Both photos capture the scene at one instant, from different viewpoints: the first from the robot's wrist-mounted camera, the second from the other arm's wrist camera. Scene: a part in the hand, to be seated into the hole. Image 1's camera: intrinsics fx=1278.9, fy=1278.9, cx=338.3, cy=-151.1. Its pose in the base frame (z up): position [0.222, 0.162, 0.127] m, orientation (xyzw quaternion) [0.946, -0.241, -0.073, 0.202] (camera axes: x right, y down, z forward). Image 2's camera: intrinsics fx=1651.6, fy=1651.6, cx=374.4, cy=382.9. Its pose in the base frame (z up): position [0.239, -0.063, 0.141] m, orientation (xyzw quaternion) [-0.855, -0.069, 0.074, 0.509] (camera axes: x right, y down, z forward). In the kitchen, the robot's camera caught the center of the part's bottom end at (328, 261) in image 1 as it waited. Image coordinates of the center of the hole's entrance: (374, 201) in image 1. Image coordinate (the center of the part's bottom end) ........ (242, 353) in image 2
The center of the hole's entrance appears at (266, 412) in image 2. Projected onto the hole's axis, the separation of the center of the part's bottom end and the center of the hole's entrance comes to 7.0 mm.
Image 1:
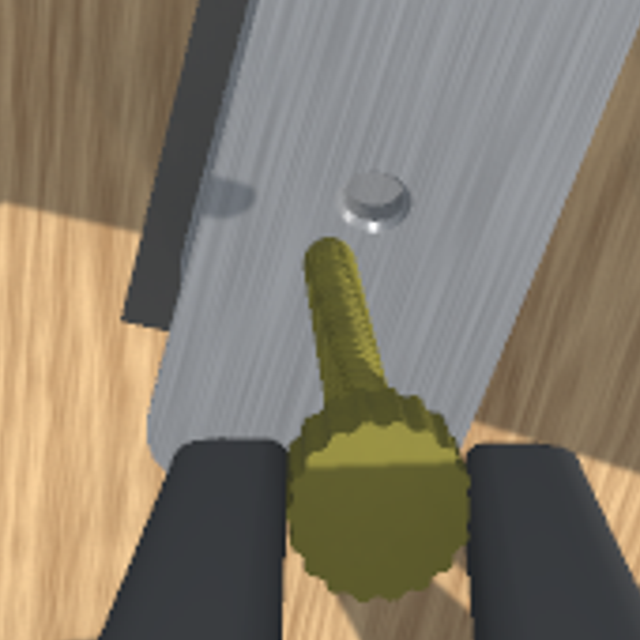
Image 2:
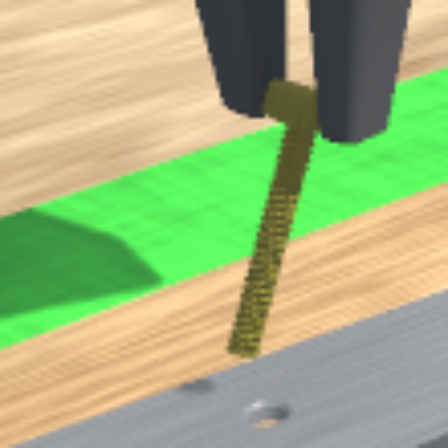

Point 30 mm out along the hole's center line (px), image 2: (243, 176)
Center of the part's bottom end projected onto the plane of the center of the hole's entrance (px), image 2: (247, 404)
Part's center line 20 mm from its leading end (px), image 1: (356, 394)
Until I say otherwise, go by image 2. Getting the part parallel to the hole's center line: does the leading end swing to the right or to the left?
Right
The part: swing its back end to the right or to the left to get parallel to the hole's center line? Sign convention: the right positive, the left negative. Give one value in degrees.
-20
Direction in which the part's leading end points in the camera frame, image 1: [-0.09, -0.08, 0.99]
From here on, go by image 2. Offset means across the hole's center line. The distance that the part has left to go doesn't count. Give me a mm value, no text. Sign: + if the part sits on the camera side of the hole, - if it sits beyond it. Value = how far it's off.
-2.5
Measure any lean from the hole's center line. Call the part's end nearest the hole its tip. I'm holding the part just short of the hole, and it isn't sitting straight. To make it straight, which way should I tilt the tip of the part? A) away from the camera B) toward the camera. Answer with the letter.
A
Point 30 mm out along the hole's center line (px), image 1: (366, 542)
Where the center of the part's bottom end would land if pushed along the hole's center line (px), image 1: (332, 199)
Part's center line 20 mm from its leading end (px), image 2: (284, 192)
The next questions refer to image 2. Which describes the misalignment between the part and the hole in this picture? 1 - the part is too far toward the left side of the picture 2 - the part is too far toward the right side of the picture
1
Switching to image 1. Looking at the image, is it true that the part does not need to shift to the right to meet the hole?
No
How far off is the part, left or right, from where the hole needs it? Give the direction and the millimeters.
3.3 mm left
